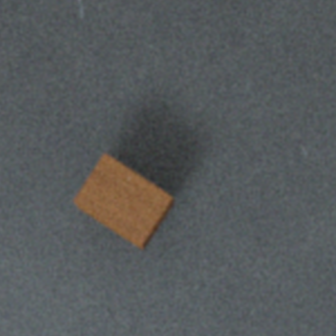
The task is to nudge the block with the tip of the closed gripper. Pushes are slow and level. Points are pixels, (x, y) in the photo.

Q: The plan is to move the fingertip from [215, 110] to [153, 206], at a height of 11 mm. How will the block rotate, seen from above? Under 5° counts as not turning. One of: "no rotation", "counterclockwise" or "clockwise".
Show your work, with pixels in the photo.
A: In the photo, it goes mostly down.
The center of mass is at [124, 202].
The push's line passes right of the center of mass.
Pushing down, right of the center of mass, turns it clockwise.
Answer: clockwise
